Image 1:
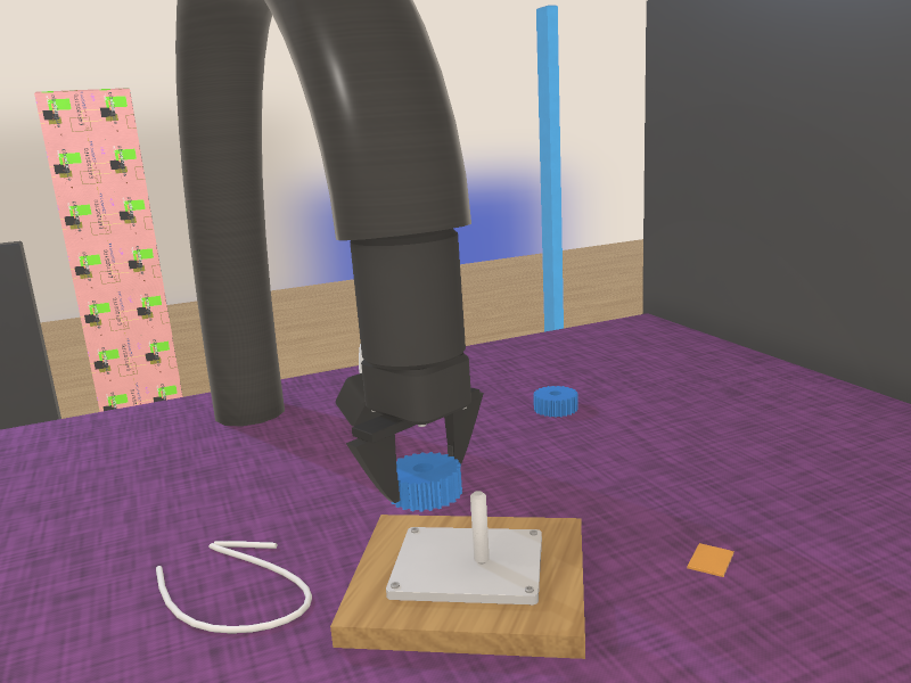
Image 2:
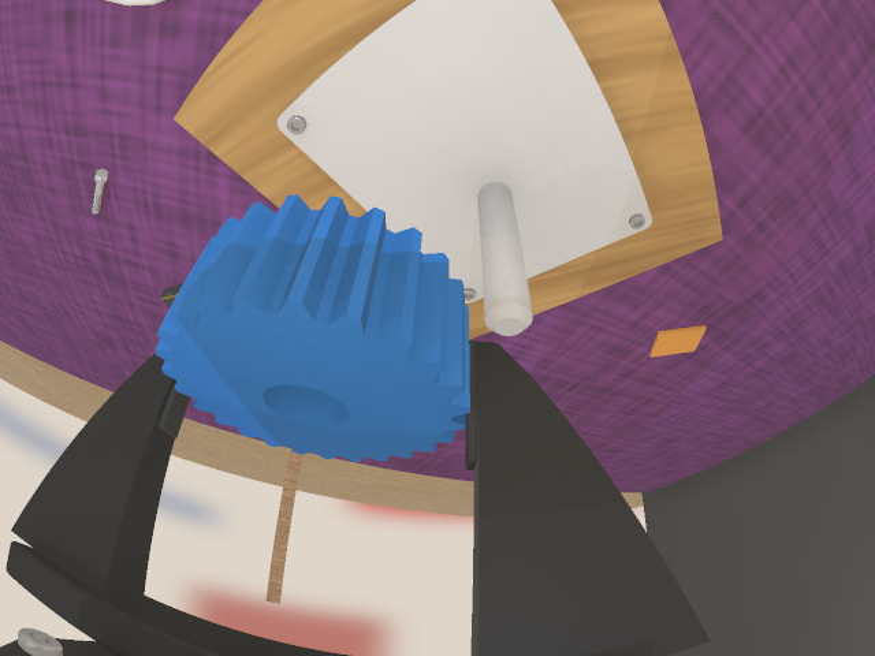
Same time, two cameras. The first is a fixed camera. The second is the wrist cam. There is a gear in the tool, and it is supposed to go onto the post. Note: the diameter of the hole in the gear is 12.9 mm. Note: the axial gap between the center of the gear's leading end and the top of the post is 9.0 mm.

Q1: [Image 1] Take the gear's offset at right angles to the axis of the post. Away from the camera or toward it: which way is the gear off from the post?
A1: toward

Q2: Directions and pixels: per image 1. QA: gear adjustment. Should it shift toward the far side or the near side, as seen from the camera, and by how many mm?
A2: Far side, 12.5 mm

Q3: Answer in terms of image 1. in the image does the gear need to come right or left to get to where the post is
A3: right

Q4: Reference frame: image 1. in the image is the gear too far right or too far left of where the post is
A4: too far left

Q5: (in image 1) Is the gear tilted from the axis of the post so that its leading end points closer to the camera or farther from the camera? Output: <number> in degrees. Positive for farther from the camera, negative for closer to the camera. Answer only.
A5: -1

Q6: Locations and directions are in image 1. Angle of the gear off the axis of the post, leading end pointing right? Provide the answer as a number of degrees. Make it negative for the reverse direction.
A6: +1
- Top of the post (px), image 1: (477, 493)
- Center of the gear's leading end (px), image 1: (425, 493)
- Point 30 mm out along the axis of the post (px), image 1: (475, 450)
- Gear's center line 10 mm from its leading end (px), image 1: (424, 479)
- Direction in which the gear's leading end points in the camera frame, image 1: [0.07, 0.96, 0.27]
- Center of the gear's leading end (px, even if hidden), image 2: (329, 312)
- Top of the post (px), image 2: (509, 327)
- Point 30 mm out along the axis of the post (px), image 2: (519, 468)
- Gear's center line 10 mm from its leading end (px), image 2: (316, 362)
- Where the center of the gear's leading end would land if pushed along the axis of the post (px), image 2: (340, 274)
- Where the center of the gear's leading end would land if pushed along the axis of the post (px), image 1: (426, 506)

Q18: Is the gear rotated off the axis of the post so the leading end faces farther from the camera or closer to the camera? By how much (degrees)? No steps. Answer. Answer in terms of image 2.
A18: 1 degree farther

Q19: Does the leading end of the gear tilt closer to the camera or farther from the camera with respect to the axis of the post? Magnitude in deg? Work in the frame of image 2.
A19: 1 degree farther
